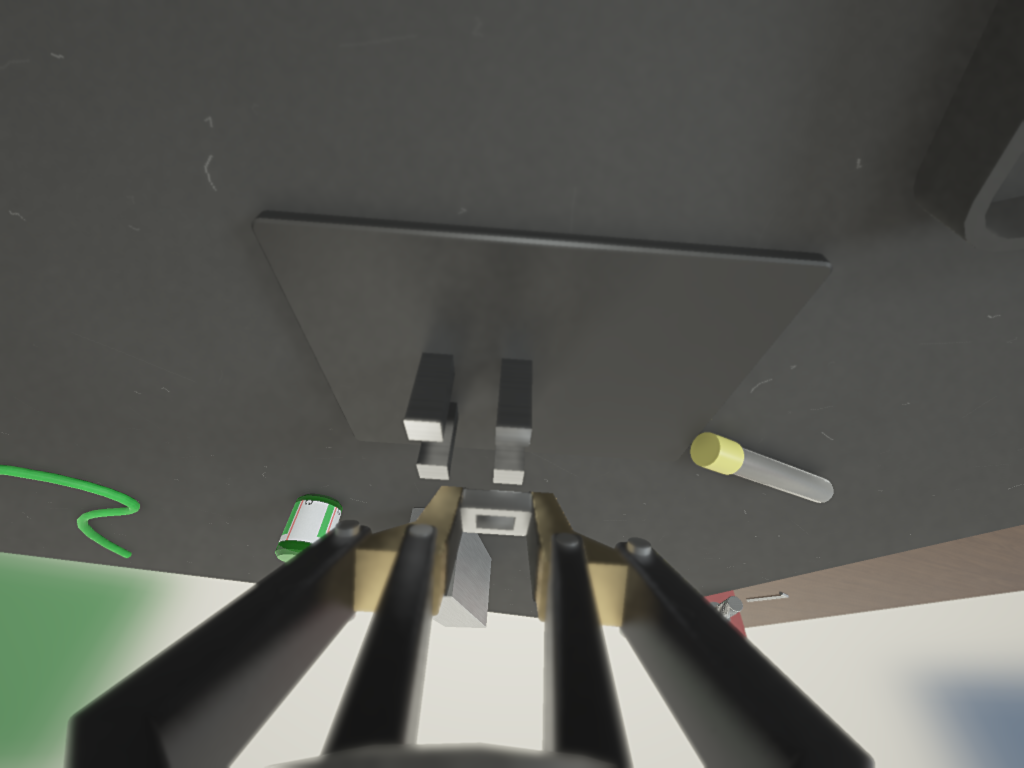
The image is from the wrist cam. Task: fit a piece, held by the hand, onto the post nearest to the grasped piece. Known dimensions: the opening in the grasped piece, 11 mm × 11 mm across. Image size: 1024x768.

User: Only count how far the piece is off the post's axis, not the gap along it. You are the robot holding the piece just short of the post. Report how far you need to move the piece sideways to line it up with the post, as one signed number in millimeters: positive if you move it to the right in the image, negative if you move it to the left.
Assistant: +3.0 mm
